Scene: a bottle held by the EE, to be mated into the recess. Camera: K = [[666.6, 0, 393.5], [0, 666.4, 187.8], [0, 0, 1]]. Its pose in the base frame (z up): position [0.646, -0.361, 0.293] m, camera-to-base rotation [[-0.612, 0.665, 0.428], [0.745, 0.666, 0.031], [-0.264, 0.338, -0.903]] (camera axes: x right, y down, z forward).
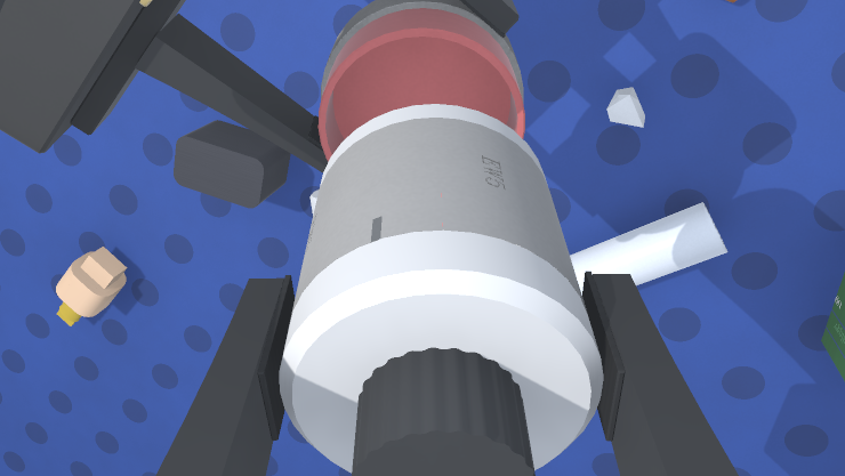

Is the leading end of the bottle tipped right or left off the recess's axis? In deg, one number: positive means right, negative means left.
-1

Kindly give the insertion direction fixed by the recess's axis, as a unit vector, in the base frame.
[0.00, -0.28, -0.96]

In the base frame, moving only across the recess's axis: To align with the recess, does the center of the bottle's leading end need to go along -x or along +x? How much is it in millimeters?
+x, 1.3 mm

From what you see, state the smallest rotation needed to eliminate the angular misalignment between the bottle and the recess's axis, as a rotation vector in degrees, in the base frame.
[2, -1, 0]

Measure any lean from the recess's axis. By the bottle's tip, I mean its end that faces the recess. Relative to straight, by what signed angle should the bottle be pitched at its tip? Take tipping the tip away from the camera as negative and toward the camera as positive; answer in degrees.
-2°

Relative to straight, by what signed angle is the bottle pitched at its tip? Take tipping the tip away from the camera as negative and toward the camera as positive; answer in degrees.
+2°

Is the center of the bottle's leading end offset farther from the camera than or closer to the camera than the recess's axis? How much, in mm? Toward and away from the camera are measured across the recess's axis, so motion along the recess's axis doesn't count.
farther, 0.3 mm

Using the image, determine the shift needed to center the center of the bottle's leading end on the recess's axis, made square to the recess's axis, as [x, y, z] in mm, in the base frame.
[1.3, -1.9, 0.6]
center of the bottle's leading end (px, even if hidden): [432, 201]
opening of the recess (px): [421, 130]
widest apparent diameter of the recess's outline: 192 px
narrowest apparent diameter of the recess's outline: 172 px
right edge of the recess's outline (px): [517, 129]
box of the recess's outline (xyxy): [325, 36, 516, 210]
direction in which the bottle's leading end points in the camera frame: [0.03, -0.55, 0.84]
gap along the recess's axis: 30.6 mm
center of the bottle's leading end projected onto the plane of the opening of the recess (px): [431, 131]
